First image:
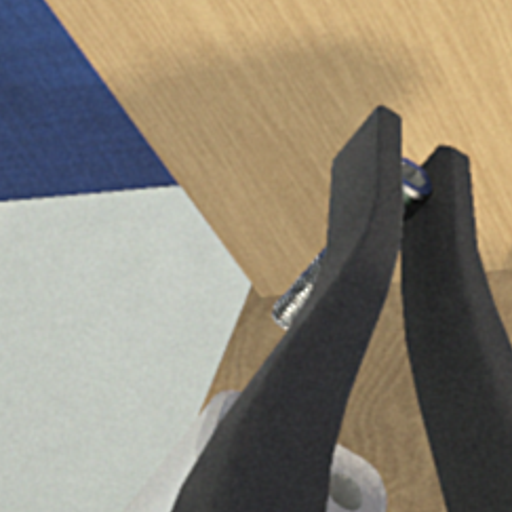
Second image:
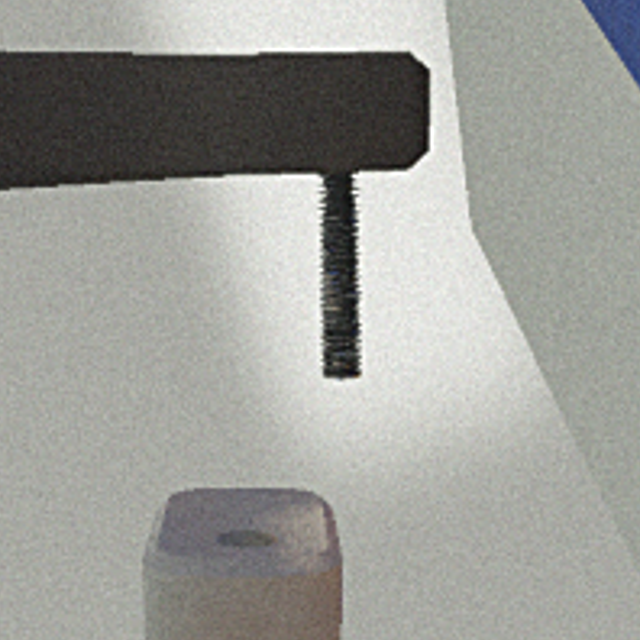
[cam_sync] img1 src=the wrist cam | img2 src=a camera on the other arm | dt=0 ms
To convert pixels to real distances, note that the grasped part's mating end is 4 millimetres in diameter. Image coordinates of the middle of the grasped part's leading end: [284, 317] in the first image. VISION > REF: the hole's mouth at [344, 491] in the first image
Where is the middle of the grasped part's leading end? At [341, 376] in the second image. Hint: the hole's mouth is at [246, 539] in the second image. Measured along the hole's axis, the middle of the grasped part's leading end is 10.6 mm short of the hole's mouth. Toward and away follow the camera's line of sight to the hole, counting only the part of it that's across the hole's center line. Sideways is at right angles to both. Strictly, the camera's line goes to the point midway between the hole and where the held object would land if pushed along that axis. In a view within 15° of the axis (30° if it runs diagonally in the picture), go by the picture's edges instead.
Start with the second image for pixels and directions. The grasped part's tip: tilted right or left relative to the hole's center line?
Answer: right
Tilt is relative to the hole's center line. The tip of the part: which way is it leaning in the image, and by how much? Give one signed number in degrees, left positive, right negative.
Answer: -2°
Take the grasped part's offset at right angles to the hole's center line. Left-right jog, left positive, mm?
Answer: 8.1 mm
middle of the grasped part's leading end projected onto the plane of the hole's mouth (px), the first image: [239, 374]
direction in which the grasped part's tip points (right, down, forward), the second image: [0.03, 0.96, 0.28]
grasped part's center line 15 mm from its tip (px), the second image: [338, 209]
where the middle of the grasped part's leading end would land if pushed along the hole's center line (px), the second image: [340, 489]
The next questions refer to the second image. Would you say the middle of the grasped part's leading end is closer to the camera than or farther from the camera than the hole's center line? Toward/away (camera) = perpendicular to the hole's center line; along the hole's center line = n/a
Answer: farther
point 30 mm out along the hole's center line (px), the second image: [245, 159]
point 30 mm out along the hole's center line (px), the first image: [496, 326]
